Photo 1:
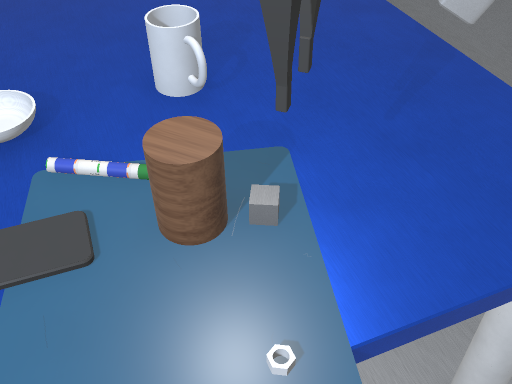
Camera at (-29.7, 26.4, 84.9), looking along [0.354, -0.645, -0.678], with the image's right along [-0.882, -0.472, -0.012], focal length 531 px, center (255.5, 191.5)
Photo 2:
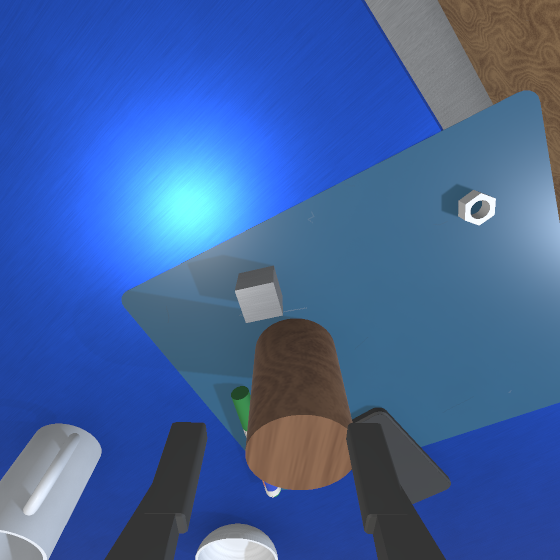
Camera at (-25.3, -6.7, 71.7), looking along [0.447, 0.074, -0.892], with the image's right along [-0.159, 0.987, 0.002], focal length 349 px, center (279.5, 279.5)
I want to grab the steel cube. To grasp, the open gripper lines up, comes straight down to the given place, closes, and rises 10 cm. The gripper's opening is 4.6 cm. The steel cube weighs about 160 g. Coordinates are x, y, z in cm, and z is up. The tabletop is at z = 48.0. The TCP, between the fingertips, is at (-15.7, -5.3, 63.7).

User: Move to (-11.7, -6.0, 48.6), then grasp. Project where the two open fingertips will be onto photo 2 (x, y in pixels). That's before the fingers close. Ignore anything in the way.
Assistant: (229, 301) and (289, 301)

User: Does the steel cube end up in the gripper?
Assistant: Yes.

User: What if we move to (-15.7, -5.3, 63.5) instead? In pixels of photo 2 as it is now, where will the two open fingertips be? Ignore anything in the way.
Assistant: (207, 425) and (345, 426)

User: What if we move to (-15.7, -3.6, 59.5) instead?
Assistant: (263, 355) and (367, 356)

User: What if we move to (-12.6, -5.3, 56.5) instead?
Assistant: (227, 360) and (310, 361)

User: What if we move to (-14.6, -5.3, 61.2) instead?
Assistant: (216, 398) and (329, 399)
